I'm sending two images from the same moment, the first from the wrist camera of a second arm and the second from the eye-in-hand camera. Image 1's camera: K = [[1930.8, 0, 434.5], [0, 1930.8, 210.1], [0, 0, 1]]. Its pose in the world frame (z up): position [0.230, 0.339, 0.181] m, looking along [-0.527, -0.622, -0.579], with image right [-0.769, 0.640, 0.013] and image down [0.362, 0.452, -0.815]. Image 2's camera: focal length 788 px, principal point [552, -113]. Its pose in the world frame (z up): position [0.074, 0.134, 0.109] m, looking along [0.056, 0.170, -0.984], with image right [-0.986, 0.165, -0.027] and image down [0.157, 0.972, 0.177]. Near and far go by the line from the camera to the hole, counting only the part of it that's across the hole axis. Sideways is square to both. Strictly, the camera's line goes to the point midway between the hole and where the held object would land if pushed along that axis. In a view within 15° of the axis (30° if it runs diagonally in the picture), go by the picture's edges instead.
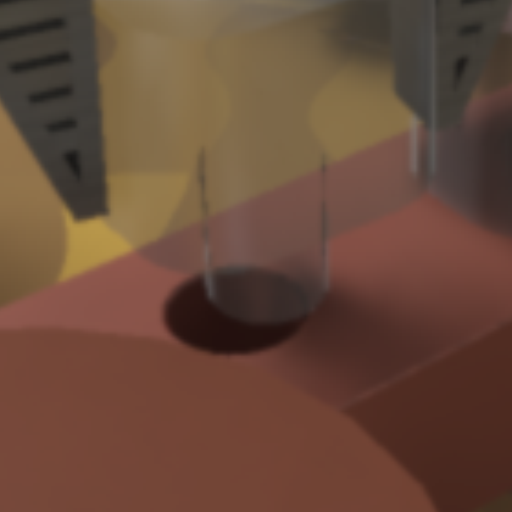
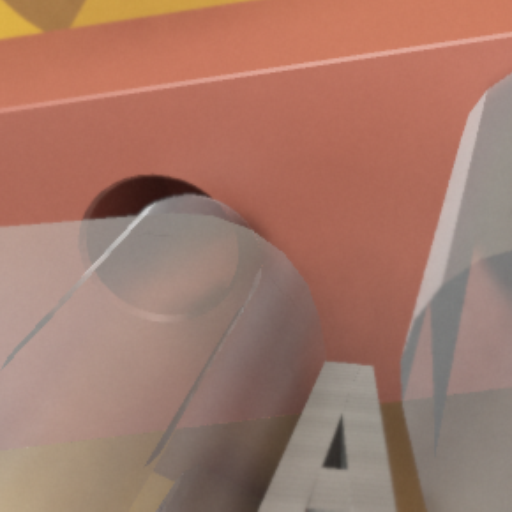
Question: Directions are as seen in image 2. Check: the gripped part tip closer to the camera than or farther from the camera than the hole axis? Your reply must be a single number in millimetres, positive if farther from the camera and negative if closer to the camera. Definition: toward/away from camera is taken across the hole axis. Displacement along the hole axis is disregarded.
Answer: -3.1
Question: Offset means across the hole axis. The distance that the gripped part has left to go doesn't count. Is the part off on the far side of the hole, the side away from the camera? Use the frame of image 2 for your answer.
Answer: No
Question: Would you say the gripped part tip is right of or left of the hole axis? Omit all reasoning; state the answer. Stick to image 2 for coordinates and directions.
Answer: Right
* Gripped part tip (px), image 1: [268, 288]
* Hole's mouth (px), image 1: [235, 309]
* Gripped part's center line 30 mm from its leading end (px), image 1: [258, 81]
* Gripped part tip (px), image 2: [196, 255]
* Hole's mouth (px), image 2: [159, 249]
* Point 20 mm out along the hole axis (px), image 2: [37, 398]
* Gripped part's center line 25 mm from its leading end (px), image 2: [42, 462]
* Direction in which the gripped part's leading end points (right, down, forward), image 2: [0.03, -0.18, 0.98]
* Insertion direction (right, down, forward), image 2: [0.03, -0.18, 0.98]
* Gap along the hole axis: 1.2 mm
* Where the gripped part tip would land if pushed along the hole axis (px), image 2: [201, 248]
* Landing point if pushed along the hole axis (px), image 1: [268, 296]
